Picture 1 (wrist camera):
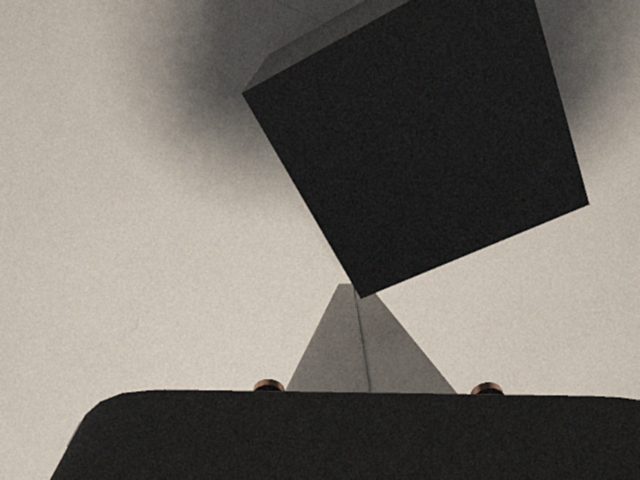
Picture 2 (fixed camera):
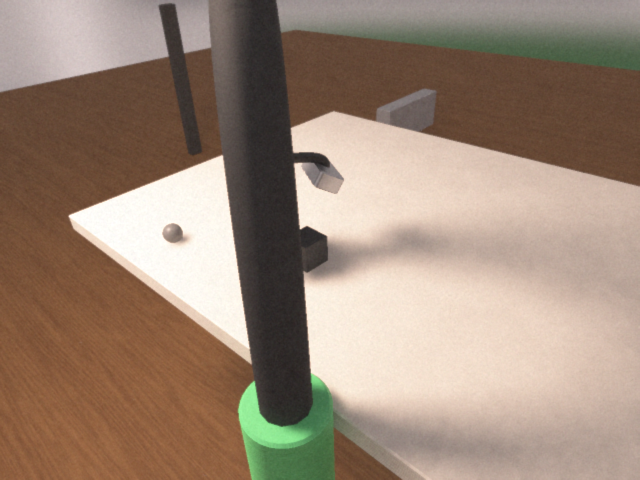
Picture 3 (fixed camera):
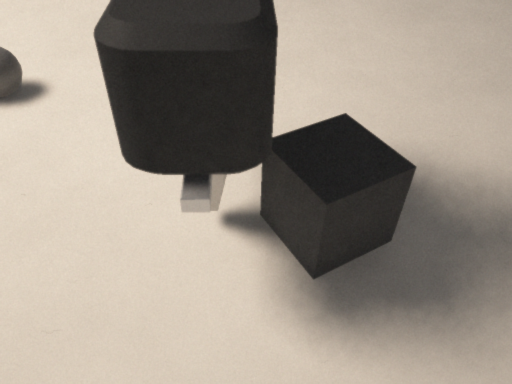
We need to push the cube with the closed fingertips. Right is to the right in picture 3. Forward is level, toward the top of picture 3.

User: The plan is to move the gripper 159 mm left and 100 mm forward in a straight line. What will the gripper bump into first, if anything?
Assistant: The ball
